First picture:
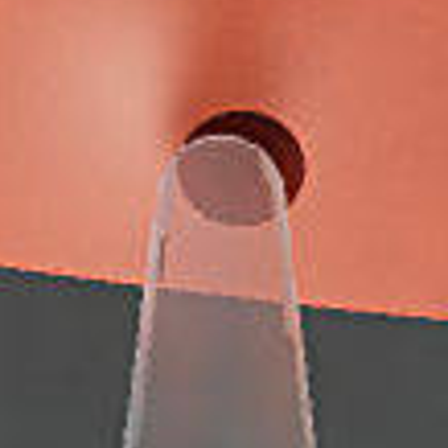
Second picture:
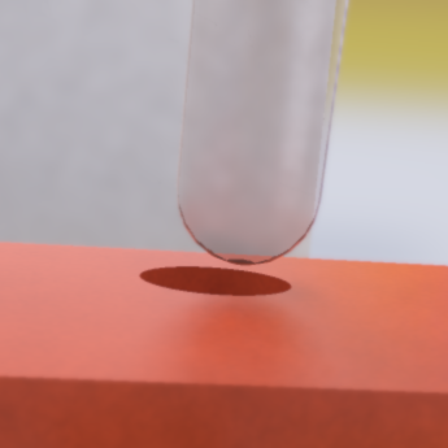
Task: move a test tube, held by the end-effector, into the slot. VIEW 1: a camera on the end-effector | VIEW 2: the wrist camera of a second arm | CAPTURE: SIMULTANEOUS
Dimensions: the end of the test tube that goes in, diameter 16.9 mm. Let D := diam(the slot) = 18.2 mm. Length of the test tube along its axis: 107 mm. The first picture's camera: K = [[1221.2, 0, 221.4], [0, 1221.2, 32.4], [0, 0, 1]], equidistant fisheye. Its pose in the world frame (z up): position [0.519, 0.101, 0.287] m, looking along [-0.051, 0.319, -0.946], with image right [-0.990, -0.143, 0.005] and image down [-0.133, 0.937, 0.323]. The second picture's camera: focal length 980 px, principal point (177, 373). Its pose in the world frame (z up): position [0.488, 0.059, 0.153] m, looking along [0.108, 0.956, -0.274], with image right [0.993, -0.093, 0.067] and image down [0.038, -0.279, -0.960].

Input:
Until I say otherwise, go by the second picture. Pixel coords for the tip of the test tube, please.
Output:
(240, 262)
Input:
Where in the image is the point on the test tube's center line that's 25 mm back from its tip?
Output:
(265, 40)
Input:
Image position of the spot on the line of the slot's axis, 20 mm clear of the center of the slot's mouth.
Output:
(228, 106)
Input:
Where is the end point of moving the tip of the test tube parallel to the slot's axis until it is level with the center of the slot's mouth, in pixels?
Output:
(239, 280)
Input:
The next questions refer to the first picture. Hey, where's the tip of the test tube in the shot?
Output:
(220, 175)
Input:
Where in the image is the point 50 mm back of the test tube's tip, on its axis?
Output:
(220, 358)
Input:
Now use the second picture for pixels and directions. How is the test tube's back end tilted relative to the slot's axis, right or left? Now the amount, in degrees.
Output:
right, 1°
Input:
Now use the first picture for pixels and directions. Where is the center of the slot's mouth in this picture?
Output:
(241, 169)
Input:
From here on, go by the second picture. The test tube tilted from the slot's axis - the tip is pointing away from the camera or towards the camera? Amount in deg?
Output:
away, 3°
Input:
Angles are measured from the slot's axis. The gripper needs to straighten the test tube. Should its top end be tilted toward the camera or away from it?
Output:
away
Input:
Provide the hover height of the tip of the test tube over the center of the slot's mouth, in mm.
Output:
2.3 mm
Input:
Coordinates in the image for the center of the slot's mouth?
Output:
(215, 280)
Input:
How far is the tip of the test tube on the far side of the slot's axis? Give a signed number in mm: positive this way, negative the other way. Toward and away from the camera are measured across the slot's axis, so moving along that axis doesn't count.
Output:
0.6
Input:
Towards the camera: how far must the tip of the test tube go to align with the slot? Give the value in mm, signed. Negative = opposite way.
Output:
0.6
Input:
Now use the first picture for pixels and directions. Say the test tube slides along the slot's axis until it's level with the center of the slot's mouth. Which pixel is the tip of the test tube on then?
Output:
(220, 168)
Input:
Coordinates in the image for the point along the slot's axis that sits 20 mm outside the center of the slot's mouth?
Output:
(244, 237)
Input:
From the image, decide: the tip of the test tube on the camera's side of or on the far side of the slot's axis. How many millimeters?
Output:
camera's side, 0.3 mm
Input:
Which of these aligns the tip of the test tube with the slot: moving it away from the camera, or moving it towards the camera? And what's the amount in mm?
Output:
away, 0.3 mm
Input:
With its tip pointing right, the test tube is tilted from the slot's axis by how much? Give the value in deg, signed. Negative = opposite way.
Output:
0
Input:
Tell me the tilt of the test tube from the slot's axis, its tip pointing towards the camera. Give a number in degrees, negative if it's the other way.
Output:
-4
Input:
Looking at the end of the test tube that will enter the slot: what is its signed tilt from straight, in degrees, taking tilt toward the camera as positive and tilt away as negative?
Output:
-4°
